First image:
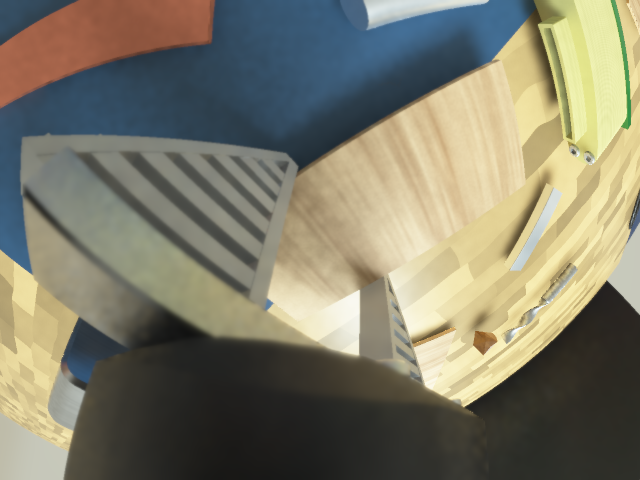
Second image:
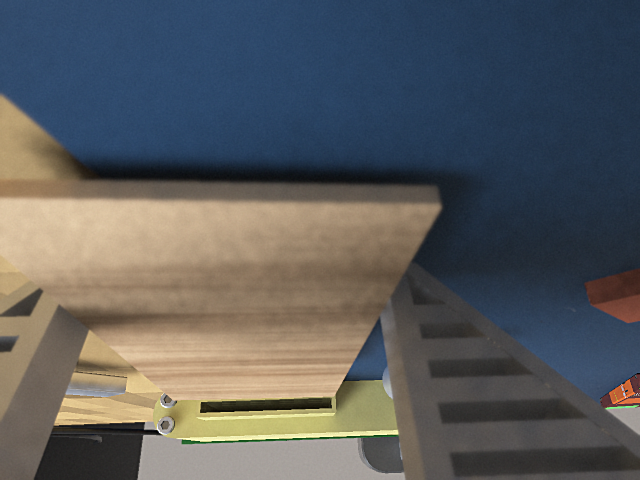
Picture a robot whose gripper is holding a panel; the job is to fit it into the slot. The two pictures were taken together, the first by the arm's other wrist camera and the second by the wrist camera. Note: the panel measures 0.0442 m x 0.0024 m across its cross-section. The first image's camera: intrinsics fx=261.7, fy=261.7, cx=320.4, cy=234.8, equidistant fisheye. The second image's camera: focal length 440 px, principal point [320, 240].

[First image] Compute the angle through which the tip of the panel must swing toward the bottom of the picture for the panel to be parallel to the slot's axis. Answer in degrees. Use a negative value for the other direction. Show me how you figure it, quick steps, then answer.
Tip at [516, 127]
50 mm back along its center line: [386, 208]
If it were straight, that would be at [396, 222]
The difference has a component of 16.7 px toward the top of the picture
At about 3.65 px/mm, that's 16.7 / 3.65 = 4.6 mm
Its back end leans asin(4.6 / 50) = 5° that way, so its tip points toward the bottom of the picture
Answer: -5
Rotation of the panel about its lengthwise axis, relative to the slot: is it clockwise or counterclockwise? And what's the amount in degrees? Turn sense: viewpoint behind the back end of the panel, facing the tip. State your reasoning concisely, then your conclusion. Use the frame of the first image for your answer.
Across its tip, its midline runs from [498, 59] to [523, 182]
Matched to the slot, that would run from [498, 59] to [523, 182]
So it's rolled about 0°
Answer: 0°
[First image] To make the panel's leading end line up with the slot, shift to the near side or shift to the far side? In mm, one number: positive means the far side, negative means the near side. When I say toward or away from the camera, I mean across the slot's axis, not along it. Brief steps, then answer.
Tip at [516, 127], slot at [562, 87]
Gap along the axis ≈ 32.8 mm
Pushed straight in, it lands at [562, 87]
Its miss has a component of 0.3 px to the near side
Scale that way ≈ 1.79 px/mm
Offset = 0.3 / 1.79 = 0.2 mm
Answer: 0.2
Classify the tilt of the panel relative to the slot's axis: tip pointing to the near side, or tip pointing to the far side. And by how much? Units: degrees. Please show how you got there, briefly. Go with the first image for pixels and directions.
If it were straight, the panel would be seen about 53° from end-on
It's seen about 53° from end-on
Its back end leans 53 - 53 = 0°
Answer: 0°
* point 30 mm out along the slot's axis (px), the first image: [520, 123]
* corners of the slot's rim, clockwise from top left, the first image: [542, 28], [550, 28], [572, 140], [565, 137]
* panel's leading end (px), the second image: [255, 394]
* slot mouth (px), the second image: [266, 405]
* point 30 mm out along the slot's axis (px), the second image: [256, 394]
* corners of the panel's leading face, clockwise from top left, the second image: [174, 391], [333, 387], [333, 396], [173, 400]
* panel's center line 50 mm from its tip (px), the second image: [241, 341]
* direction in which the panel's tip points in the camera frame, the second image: [-0.08, 0.49, 0.87]
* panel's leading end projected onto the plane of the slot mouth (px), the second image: [266, 405]
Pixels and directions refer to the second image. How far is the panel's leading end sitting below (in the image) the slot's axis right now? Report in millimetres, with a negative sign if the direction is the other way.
0.2
